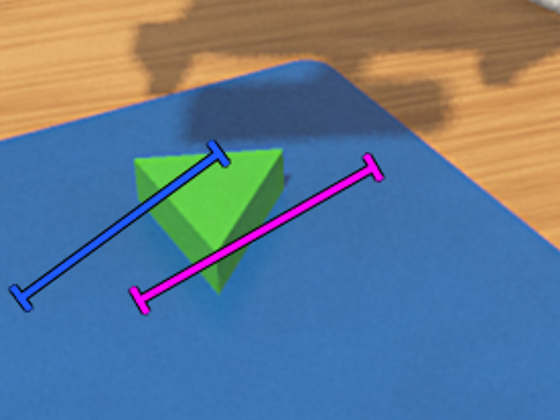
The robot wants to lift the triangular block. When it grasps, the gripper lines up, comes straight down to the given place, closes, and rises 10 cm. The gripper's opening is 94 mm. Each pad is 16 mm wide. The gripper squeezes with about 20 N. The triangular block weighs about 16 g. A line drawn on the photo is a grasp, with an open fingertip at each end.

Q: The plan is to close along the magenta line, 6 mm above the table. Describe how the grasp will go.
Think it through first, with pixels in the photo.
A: Open fingertips: (139, 300) and (373, 167)
Way in: clear.
The fingers overlap it by 9 mm from their tips.
Width at the pads: 22 mm
Once gripped, the pads press on it about 25° from head-on.
Weight: about 16 g
Center of mass: (212, 205), 21 mm horizontally from the middle of where it's gripped
The pads can hold that.
Answer: It's held firmly, and lifts cleanly.
